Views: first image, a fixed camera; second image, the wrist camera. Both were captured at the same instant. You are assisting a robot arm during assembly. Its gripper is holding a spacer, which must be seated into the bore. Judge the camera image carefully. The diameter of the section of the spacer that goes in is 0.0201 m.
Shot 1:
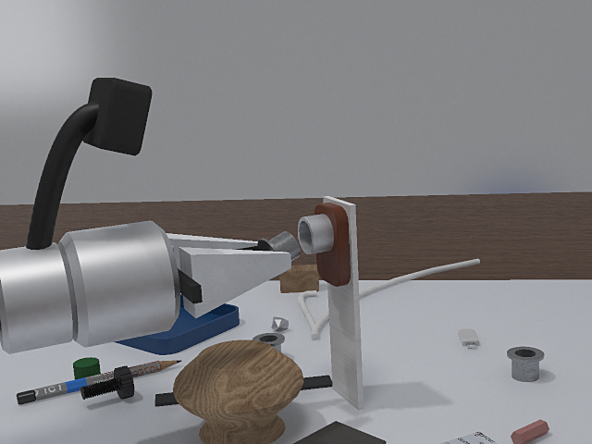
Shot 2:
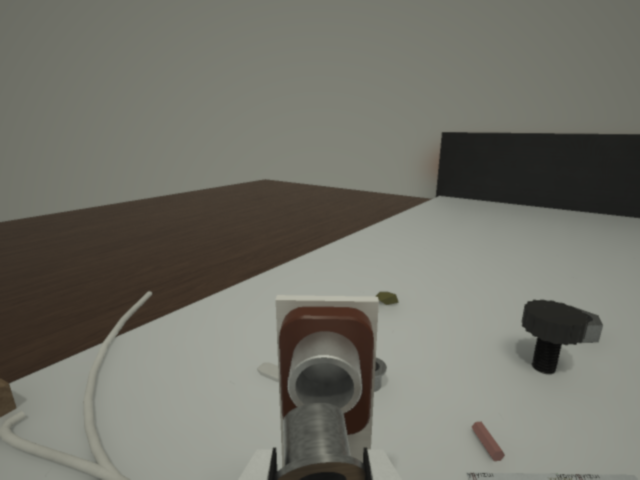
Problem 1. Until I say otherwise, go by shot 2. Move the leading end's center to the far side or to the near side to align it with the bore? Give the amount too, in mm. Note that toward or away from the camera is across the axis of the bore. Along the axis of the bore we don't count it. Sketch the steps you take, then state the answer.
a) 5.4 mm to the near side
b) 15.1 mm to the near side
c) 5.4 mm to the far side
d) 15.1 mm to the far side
Shot 2: leading end at [313, 419], bore at [324, 388]
Shot 1: leading end at [291, 244], bore at [305, 235]
Let g be the gap along the axis, d the offset away from shot 2's camera, and s the offset to the right in shot 2
s ≈ -3.2 mm
In shot 2 it looks 9.9 mm out along the axis: 0.64 g + 0.77 d + 0.01 s = 9.9
In shot 1 it looks 10.2 mm out along the axis: 0.92 g + 0.12 d - 0.38 s = 10.2
Solving: g = 9.1 mm, d = 5.4 mm
Answer: a
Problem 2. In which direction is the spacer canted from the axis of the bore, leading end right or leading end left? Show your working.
Leading end at [313, 419]
10 mm back along its center line: [316, 451]
If it were straight, that would be at [311, 445]
The difference has a component of 5.4 px right
At about 3.28 px/mm, that's 5.4 / 3.28 = 1.6 mm
Its back end leans asin(1.6 / 10) = 9° that way, so its leading end points left
Answer: Left
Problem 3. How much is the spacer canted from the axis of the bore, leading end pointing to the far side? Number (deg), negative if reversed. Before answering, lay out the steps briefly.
If it were straight, the spacer would be seen about 44° from end-on
It's seen about 62° from end-on
Its back end leans 62 - 44 = 18° to the far side, so its leading end points to the near side
Answer: -18
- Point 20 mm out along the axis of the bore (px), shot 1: [278, 240]
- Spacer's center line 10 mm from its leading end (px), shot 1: [280, 251]
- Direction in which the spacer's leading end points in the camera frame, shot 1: [0.78, -0.46, 0.43]
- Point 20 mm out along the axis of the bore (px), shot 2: [323, 434]
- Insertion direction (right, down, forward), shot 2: [0.04, -0.30, 0.95]
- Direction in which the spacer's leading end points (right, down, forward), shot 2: [-0.12, -0.58, 0.80]
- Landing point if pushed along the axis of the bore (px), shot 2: [314, 400]
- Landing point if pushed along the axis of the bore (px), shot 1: [303, 242]
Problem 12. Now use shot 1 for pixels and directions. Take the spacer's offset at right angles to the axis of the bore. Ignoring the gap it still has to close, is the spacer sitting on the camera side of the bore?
No
